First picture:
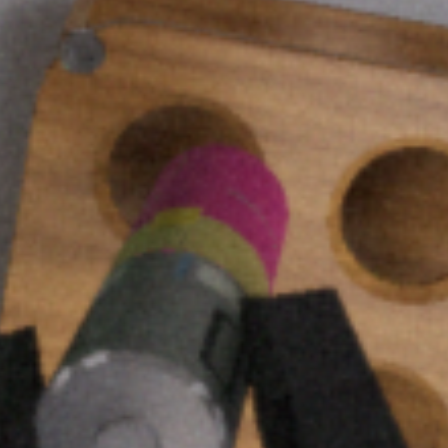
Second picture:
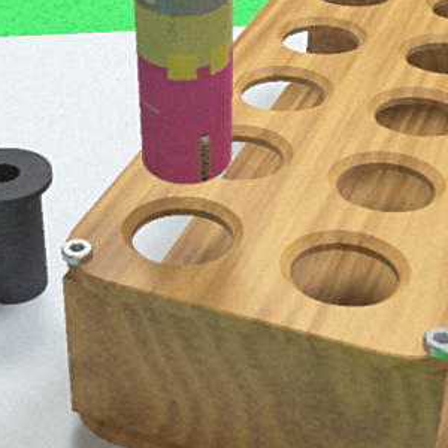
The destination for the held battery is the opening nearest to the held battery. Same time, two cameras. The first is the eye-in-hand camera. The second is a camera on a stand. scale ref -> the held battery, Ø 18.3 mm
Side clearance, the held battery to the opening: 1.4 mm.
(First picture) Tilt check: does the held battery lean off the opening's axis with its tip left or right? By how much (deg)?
8 degrees right

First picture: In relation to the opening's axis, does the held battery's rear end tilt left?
yes

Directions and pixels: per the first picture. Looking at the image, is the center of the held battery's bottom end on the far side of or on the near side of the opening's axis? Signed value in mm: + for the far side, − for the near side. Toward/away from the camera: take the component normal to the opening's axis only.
-0.1

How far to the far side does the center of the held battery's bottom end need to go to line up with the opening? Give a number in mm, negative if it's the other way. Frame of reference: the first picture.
0.1

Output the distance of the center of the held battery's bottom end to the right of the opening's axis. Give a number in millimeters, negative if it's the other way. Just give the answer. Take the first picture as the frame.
5.4
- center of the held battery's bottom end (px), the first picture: (219, 210)
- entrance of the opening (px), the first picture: (179, 179)
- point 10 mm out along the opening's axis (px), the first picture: (179, 201)
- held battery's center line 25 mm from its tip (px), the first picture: (192, 280)
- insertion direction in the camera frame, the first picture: [0.04, -0.18, 0.98]
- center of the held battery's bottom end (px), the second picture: (186, 156)
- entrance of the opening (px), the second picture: (182, 229)
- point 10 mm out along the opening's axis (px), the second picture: (182, 188)
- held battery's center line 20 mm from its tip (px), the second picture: (184, 76)
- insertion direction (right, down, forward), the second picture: [0.05, 0.85, 0.52]
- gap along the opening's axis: 14.2 mm
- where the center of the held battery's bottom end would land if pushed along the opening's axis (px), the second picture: (186, 214)
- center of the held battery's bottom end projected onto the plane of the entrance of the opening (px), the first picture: (217, 178)
